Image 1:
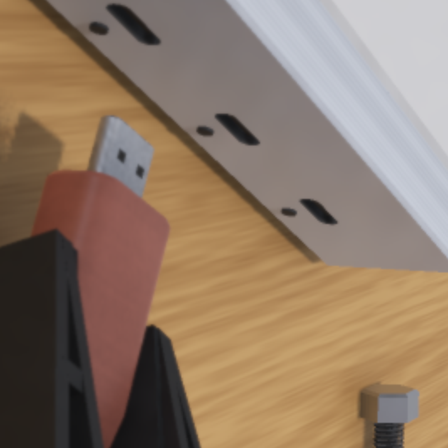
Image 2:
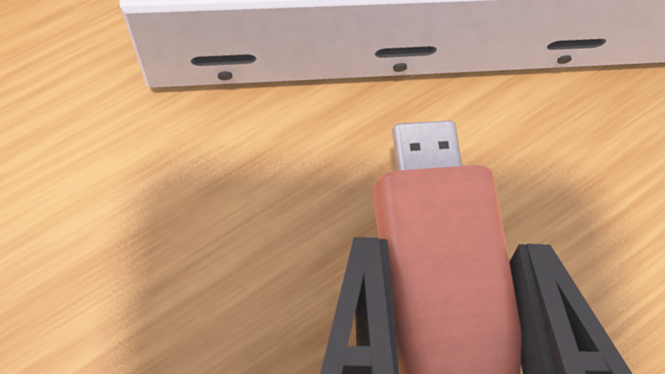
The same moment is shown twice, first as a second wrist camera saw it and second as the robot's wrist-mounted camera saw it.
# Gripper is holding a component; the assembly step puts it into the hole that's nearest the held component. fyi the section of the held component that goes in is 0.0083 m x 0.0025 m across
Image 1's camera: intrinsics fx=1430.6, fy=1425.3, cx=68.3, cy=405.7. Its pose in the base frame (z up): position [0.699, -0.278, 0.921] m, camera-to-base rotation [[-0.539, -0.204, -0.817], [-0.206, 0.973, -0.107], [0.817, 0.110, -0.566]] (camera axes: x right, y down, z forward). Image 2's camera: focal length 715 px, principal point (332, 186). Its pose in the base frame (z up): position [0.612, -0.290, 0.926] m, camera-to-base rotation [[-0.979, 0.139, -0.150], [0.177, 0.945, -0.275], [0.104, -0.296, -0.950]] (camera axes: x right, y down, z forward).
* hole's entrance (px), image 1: (133, 25)
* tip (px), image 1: (128, 132)
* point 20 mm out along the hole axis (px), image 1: (85, 210)
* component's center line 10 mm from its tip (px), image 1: (103, 227)
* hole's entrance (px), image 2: (405, 52)
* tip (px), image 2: (423, 124)
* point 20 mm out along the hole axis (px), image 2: (426, 193)
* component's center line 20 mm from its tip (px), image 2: (446, 280)
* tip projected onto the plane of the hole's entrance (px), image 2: (411, 42)
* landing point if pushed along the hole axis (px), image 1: (156, 24)
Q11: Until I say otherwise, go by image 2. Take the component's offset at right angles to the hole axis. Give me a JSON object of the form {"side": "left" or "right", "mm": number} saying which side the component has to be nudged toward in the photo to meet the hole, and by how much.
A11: {"side": "left", "mm": 0.9}
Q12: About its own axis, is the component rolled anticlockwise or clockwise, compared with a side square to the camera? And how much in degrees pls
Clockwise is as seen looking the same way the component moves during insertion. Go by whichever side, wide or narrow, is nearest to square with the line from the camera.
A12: 16° clockwise
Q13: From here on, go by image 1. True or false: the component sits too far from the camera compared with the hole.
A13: False
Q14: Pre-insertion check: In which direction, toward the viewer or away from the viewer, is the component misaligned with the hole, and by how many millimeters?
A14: Toward the viewer, 1.3 mm
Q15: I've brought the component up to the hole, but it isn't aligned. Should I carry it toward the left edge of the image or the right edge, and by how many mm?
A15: The left edge, 2.1 mm
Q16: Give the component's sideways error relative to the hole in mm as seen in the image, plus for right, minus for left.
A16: +2.1 mm
